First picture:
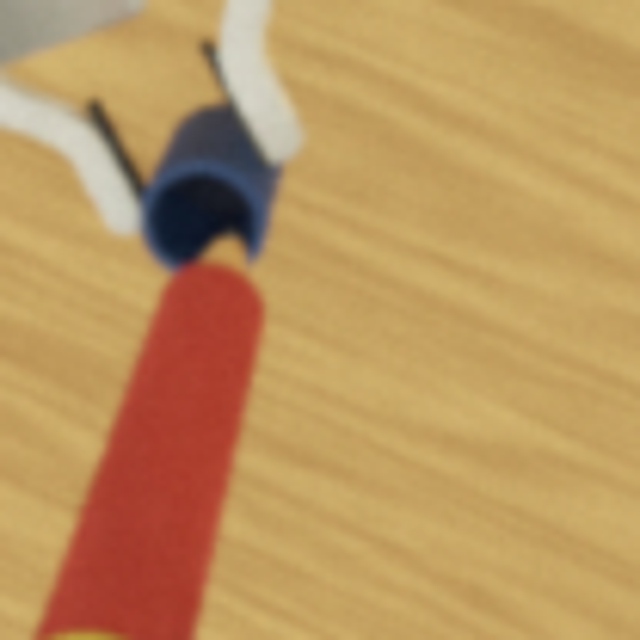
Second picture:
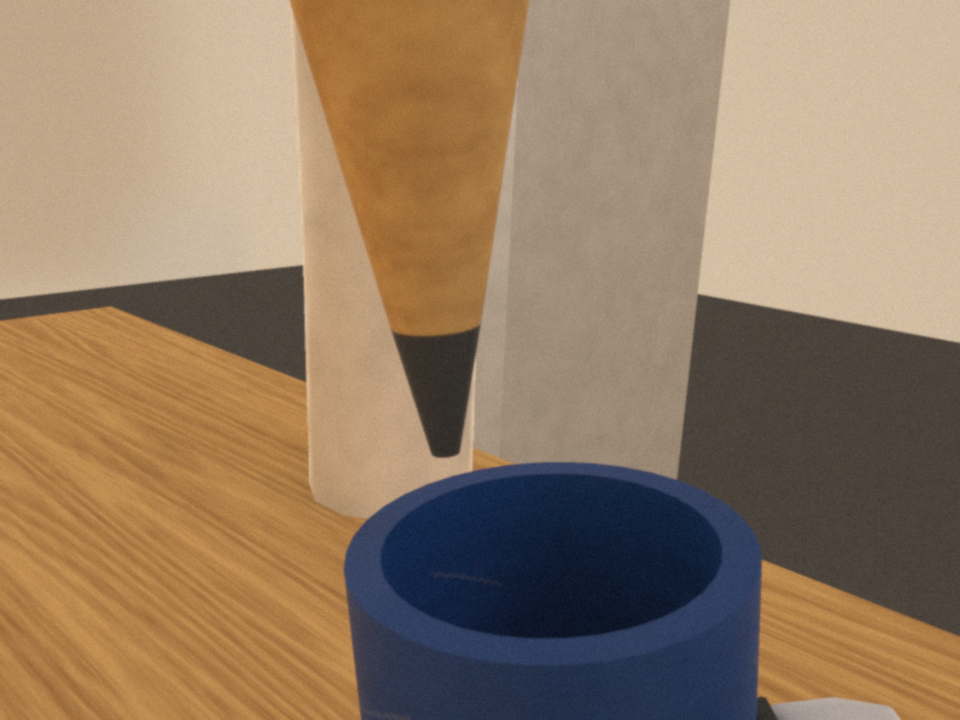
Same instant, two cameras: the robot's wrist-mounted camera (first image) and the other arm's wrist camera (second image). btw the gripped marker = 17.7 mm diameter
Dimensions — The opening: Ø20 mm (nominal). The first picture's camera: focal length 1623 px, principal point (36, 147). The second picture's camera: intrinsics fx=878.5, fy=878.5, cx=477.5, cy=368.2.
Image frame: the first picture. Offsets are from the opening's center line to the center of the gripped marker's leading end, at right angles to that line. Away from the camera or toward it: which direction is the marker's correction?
Away from the camera.

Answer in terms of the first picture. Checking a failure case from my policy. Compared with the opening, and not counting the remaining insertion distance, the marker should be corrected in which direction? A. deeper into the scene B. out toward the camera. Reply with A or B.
A

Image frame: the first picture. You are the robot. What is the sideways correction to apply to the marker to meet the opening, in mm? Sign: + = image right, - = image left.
-6.2 mm
